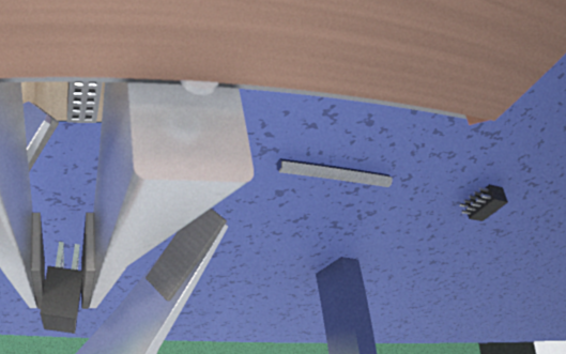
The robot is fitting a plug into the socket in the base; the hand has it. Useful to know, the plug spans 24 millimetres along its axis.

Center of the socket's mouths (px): x=84, y=100
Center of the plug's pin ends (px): x=69, y=253
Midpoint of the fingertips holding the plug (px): x=63, y=285
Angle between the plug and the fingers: 93°
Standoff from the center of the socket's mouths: 5.99 cm
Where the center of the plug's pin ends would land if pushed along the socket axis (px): x=67, y=116
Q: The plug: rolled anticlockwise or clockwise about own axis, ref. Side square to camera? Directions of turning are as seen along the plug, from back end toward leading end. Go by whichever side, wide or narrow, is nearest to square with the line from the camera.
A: Anticlockwise
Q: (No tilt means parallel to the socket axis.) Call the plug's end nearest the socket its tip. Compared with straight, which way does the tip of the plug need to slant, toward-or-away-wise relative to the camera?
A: Away from the camera
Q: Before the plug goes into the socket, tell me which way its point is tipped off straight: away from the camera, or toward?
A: Toward
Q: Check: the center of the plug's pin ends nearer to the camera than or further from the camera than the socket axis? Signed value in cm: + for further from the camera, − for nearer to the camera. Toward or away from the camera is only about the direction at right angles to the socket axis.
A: 0.90
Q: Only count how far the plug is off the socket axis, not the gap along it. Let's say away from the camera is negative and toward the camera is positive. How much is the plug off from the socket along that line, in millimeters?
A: -9.0 mm
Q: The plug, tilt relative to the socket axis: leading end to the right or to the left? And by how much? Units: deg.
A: 9° right
